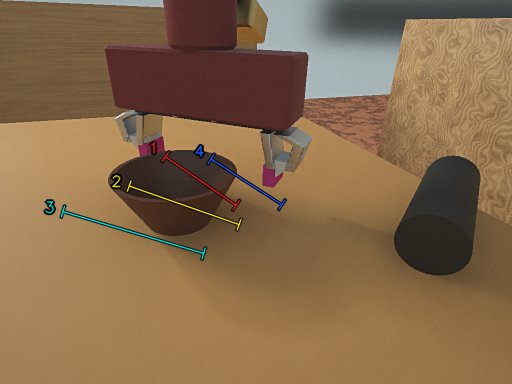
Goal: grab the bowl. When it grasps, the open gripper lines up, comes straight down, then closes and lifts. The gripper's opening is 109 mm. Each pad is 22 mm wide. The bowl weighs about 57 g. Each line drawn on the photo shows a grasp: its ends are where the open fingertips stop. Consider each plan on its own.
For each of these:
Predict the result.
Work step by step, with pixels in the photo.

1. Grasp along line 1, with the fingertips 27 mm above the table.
Open fingertips: [165, 156] and [236, 205]
Way in: clear.
The fingers overlap it by 12 mm from their tips.
Width at the pads: 87 mm
Once gripped, the pads press on it about 20° from head-on.
Weight: about 57 g
Center of mass: [177, 197], 20 mm horizontally from the middle of where it's gripped
The pads can hold that.
Answer: It's held firmly, and lifts cleanly.

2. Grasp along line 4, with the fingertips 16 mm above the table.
Open fingertips: [211, 159] and [282, 204]
Way in: clear.
Between the pads: nothing. They close 5 mm to the side of it.
Answer: The fingers miss it, and close on air.

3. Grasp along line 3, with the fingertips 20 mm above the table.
Open fingertips: [62, 211] and [203, 253]
Way in: clear.
The fingers overlap it by 19 mm from their tips.
They meet a corner or a slope.
That's too steep for friction to hold.
Answer: It slips out as the fingers close.
